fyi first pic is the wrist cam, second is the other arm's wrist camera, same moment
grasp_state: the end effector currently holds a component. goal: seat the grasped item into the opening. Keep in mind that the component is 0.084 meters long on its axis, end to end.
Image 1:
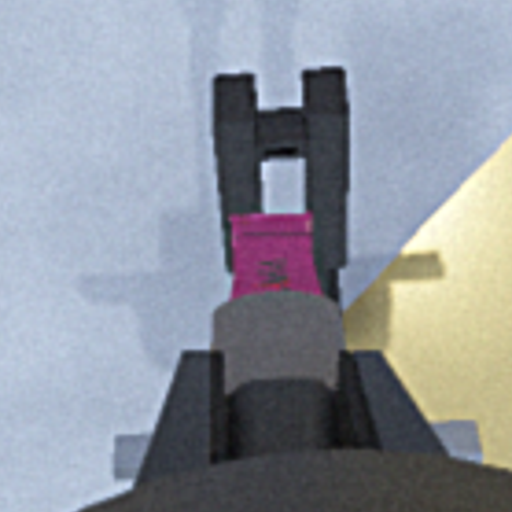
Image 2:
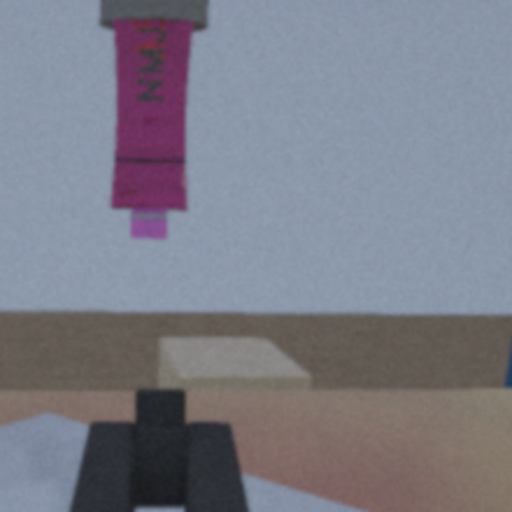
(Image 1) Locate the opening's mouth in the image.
[281, 151]
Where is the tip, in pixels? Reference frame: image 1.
[270, 216]
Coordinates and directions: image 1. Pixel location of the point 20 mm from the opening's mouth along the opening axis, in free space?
[283, 186]
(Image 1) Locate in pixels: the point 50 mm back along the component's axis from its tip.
[278, 350]
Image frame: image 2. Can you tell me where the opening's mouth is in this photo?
[160, 389]
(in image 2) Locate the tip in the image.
[148, 238]
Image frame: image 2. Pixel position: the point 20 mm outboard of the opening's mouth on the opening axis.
[161, 288]
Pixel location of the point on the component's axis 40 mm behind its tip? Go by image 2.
[153, 16]
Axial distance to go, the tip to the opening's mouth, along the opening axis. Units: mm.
29.2 mm
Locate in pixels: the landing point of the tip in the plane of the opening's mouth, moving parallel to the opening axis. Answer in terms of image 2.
[147, 390]
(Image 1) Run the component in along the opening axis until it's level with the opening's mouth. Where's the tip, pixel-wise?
[269, 161]
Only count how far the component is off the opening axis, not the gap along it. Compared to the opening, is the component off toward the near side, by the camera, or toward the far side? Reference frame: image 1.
Toward the far side, 2.1 mm.
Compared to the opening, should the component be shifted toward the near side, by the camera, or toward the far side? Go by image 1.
Toward the near side, 2.1 mm.
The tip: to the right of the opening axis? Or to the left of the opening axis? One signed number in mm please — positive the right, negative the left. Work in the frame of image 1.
-2.5
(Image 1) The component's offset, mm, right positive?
-2.5 mm
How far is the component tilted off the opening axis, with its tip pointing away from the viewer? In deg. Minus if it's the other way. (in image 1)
-0.3
